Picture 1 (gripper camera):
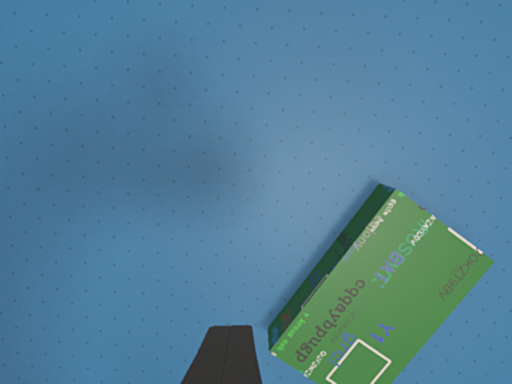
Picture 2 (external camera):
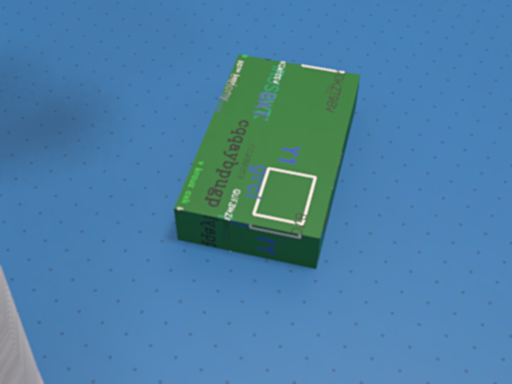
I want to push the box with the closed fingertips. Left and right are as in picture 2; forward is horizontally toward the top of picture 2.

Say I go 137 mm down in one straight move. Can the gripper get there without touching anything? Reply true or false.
true
